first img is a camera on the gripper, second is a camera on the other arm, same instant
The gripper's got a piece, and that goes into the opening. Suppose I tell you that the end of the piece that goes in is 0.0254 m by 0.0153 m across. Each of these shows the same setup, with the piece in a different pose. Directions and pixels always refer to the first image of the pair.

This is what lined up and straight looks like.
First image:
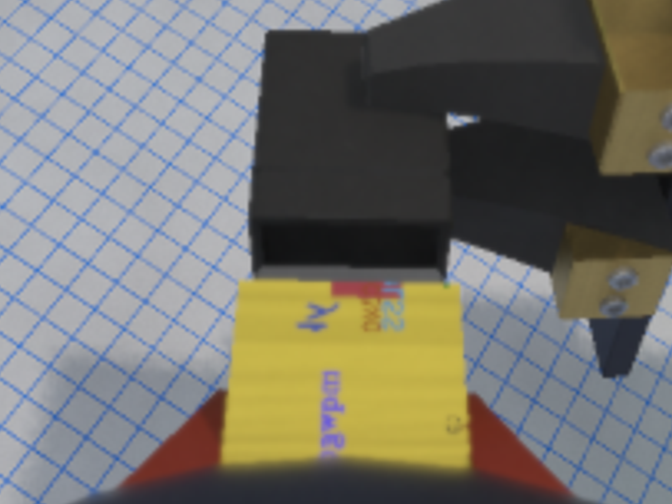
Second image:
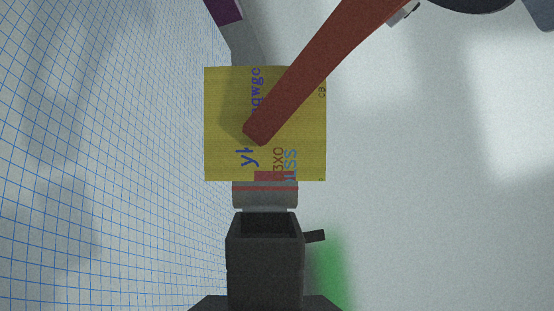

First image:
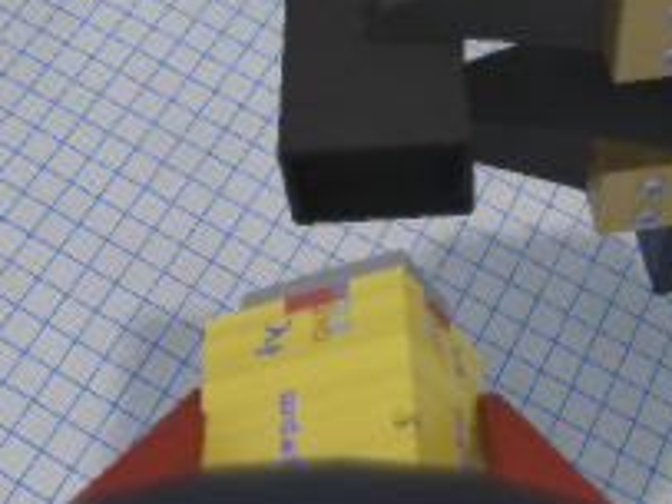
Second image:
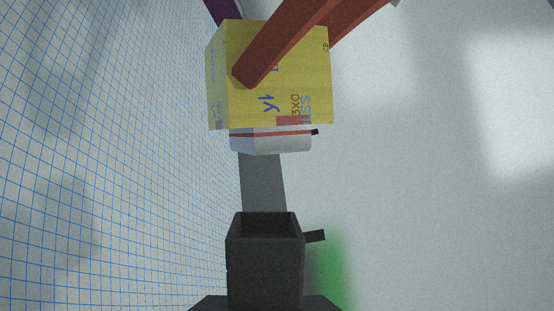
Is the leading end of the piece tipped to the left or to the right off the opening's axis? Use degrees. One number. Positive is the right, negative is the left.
-2

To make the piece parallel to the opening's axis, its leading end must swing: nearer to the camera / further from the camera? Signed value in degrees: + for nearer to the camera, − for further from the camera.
-3
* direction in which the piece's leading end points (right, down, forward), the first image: [-0.05, -0.80, 0.60]

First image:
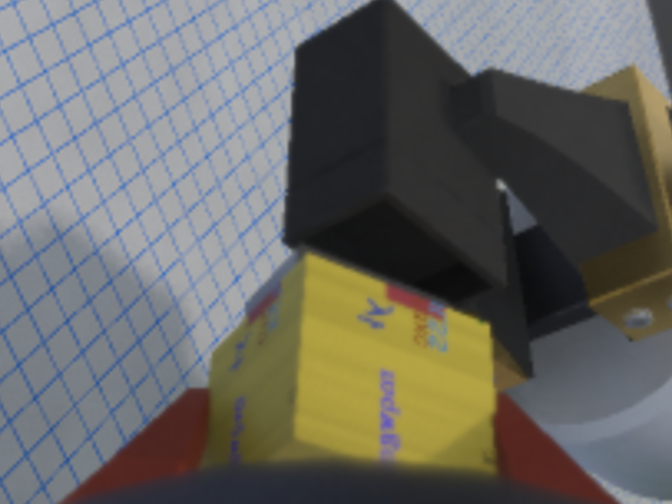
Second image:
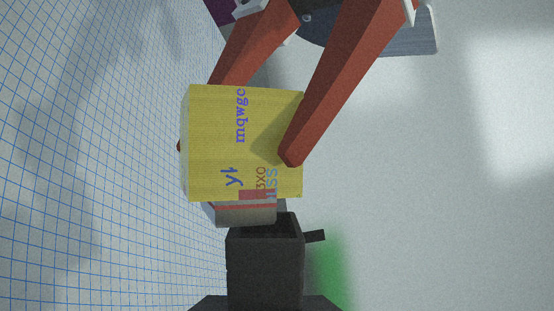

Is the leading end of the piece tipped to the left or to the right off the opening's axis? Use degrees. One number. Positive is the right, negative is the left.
1

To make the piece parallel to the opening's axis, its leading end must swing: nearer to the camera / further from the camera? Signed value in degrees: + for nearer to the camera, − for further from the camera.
2
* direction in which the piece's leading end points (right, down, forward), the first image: [0.02, -0.73, 0.68]

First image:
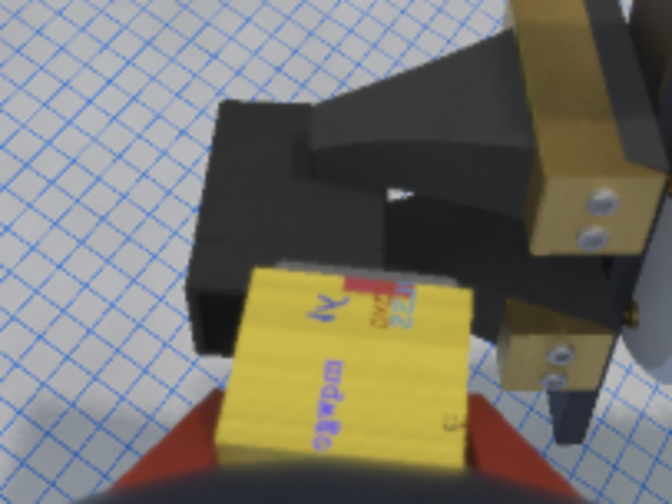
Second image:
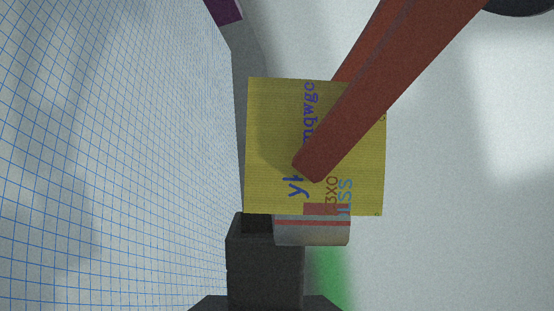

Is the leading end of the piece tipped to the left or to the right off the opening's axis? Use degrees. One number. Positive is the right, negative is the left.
4

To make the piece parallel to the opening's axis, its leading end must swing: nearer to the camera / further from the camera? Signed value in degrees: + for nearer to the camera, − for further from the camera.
2
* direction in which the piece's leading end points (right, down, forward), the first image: [0.11, -0.71, 0.70]

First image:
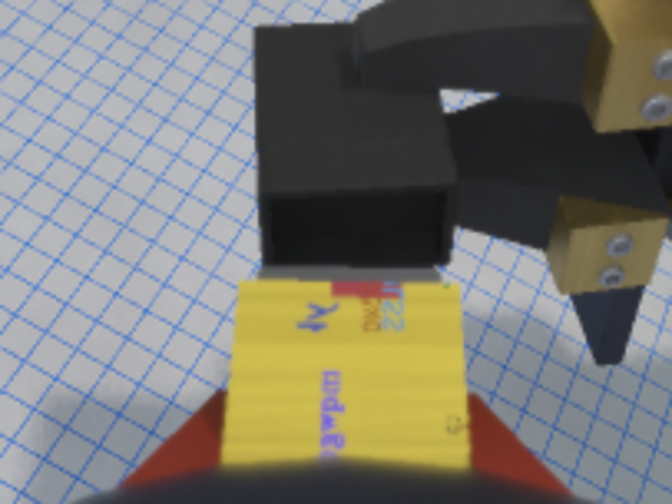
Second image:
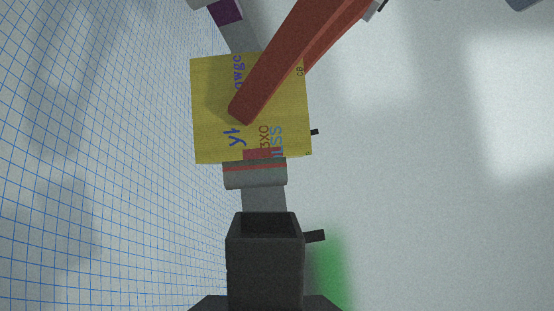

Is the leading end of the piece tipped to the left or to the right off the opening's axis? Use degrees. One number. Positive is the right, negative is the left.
6

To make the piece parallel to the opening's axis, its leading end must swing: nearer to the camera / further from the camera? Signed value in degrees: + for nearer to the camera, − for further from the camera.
-4
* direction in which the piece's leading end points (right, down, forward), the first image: [0.01, -0.76, 0.65]

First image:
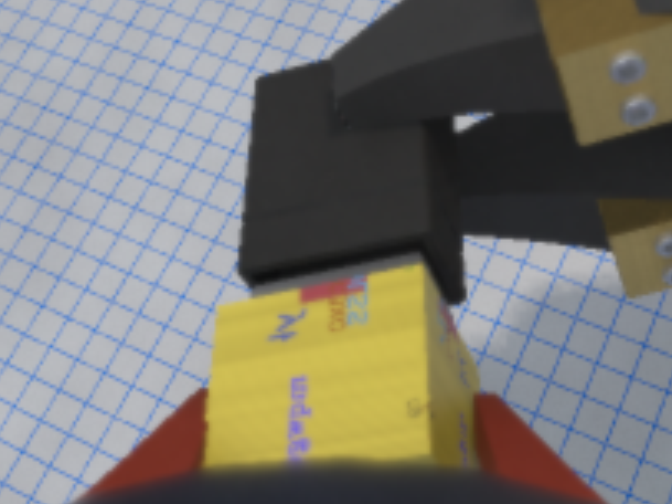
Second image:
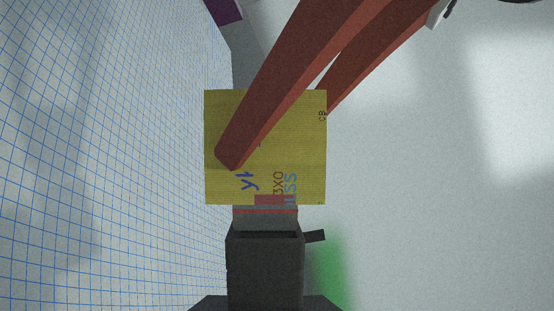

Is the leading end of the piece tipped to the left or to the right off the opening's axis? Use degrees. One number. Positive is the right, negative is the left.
0

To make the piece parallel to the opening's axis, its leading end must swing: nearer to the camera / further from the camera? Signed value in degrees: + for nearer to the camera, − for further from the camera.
0
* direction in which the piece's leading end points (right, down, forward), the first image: [0.00, -0.75, 0.66]
